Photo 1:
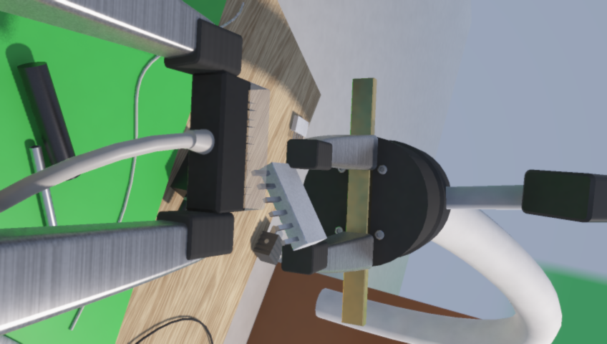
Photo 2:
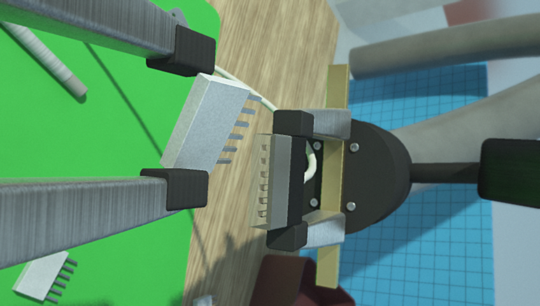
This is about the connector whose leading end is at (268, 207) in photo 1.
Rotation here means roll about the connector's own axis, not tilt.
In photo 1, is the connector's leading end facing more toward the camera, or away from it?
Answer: toward

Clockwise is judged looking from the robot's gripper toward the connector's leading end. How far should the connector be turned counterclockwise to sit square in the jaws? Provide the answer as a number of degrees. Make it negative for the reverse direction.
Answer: +29

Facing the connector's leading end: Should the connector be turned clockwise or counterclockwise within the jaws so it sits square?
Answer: clockwise

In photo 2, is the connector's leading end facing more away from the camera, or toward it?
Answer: away

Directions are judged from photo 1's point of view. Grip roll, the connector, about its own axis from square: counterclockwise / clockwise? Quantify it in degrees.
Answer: 29 degrees counterclockwise
